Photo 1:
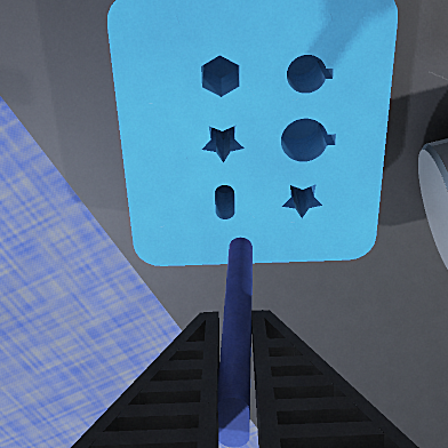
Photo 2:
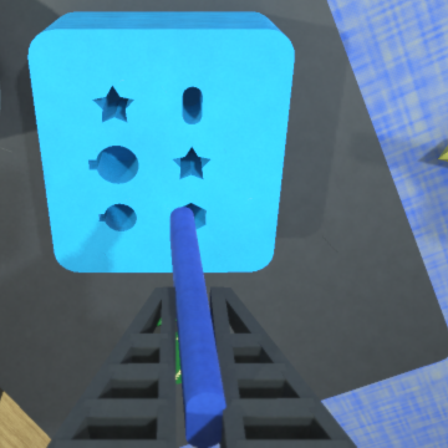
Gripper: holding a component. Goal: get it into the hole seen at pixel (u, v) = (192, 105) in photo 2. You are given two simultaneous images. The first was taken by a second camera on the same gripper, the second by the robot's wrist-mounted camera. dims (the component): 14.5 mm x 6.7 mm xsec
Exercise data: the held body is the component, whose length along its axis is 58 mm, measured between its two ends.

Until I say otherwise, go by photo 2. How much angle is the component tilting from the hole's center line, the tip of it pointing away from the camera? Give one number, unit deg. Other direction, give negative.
-0.2
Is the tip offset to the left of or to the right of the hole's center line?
left
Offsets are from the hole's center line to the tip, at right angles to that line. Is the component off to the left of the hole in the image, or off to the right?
It's off to the left.
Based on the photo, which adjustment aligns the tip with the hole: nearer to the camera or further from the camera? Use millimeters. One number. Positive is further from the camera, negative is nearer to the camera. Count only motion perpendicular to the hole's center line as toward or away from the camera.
-15
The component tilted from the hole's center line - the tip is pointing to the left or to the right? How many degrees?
left, 3.2°
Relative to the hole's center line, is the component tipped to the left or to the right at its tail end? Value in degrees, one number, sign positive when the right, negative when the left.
3.2
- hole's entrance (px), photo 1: [224, 202]
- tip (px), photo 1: [241, 258]
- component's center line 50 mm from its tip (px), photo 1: [234, 393]
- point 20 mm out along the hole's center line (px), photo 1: [225, 230]
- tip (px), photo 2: [181, 228]
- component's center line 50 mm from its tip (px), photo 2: [200, 382]
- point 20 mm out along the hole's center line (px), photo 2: [194, 125]
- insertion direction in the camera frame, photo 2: [0.00, -0.42, 0.91]
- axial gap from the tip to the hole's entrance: 59 mm
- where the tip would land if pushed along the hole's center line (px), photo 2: [179, 142]
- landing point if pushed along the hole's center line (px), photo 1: [236, 166]
